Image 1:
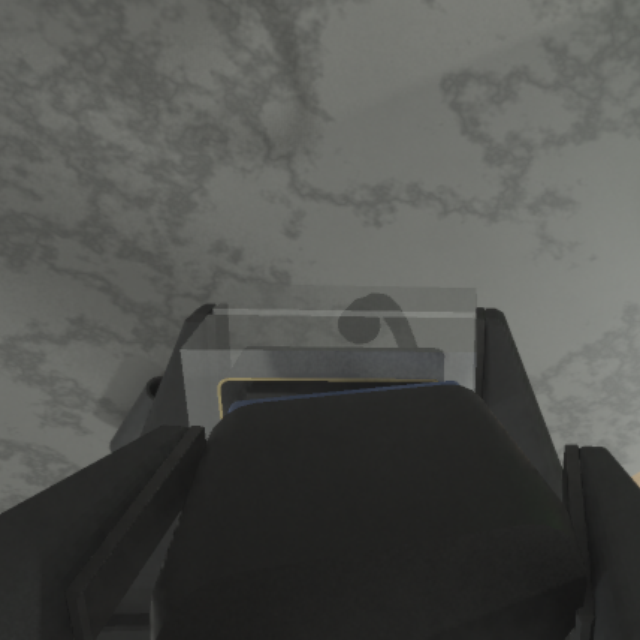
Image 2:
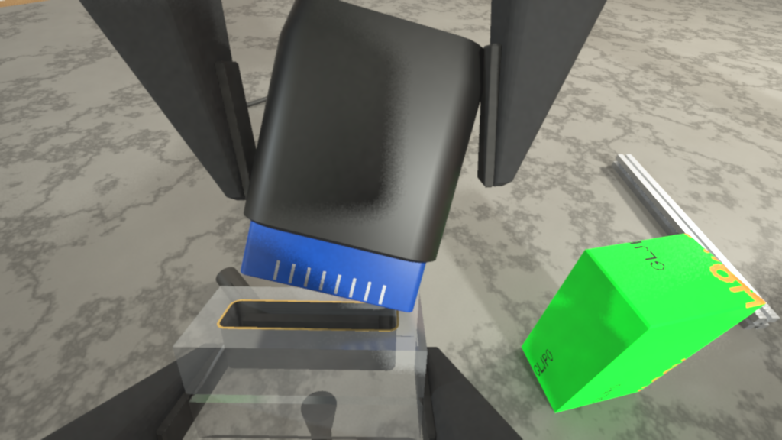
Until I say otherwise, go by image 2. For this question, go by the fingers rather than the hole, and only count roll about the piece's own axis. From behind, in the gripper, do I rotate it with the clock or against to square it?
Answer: with
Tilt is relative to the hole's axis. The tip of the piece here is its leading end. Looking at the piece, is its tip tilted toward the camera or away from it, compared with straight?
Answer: toward
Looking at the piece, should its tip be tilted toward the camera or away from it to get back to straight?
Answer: away
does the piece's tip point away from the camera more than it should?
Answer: no
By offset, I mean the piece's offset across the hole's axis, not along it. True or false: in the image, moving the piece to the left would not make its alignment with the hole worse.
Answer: True
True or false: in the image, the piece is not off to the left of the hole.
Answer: True
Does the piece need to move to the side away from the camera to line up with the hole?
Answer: No
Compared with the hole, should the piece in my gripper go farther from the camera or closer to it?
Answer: It should go closer to the camera.
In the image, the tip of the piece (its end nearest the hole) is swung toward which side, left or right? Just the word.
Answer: left
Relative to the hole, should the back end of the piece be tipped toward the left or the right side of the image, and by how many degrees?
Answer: Toward the left side, 16 degrees
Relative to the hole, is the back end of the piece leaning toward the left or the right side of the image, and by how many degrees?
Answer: Toward the right side, 16 degrees
